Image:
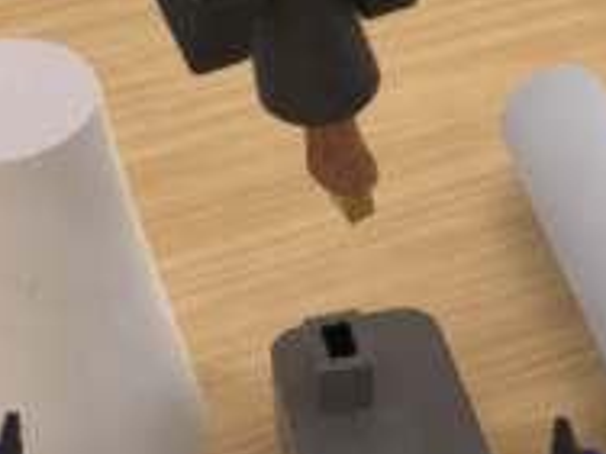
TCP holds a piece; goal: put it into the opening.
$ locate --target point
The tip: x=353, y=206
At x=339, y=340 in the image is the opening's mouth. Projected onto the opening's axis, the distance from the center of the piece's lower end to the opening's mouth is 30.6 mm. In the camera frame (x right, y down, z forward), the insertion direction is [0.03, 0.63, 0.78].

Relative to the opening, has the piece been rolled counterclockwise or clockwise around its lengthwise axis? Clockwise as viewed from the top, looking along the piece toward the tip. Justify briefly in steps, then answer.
Across its tip, its midline runs from x=340, y=213 to x=365, y=199
Matched to the opening, that would run from x=339, y=210 to x=366, y=201
So it's rolled about 14° counterclockwise
=> counterclockwise

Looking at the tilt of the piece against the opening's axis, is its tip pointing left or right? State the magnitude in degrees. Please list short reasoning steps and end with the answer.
Tip at x=353, y=206
30 mm back along its center line: x=313, y=66
If it were straight, that would be at x=350, y=58
The difference has a component of 37.2 px left
At about 6.51 px/mm, that's 37.2 / 6.51 = 5.7 mm
Its top leans asin(5.7 / 30) = 11° that way, so its tip points right
=> right, 11°

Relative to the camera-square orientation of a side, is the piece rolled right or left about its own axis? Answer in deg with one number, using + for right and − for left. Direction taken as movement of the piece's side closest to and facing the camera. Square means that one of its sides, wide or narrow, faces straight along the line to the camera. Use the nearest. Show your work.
Across its tip, its midline runs from x=340, y=213 to x=365, y=199
Square to the camera, that would run from x=339, y=210 to x=366, y=202
So it's rolled about 17° right
=> 17

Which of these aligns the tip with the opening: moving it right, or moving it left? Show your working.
Tip at x=353, y=206, opening at x=339, y=340
Gap along the axis ≈ 30.6 mm
Pushed straight in, it lands at x=354, y=331
Its miss has a component of 15.8 px right
Scale that way ≈ 5.41 px/mm
Offset = 15.8 / 5.41 = 2.9 mm
=> left

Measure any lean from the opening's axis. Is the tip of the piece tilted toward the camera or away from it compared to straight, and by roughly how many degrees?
Away from the camera, 2°

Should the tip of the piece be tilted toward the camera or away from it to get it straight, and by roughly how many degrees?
Toward the camera, 2°

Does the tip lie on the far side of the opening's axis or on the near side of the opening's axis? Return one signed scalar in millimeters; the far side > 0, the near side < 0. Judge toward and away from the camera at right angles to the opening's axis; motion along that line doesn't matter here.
2.2

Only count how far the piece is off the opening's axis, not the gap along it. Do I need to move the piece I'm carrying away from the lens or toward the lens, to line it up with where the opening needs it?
I need to move it toward the lens.
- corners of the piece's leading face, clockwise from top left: x=330, y=200, x=354, y=187, x=376, y=212, x=351, y=225
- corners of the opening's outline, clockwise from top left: x=318, y=326, x=348, y=320, x=359, y=354, x=329, y=360
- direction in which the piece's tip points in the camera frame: [0.21, 0.59, 0.78]
